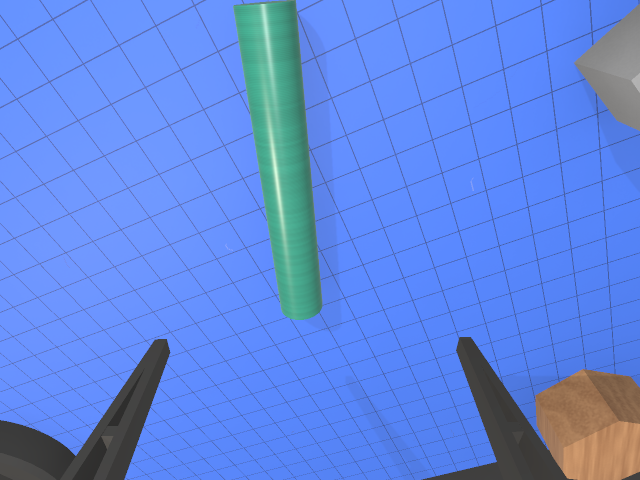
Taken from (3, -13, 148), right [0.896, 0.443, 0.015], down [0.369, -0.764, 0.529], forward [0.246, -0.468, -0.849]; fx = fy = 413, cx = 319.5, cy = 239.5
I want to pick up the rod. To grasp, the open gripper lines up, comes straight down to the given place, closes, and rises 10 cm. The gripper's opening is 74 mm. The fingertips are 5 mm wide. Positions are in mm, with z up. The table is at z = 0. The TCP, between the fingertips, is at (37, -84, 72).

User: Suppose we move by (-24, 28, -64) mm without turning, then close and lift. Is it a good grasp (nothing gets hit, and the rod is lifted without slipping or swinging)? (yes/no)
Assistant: yes

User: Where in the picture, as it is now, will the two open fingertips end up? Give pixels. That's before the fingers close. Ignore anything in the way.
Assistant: (175, 130) and (392, 130)

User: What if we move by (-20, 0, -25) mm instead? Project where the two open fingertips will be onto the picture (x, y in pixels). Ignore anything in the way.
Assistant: (127, 260) and (377, 259)

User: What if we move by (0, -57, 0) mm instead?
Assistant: (120, 461) and (351, 458)
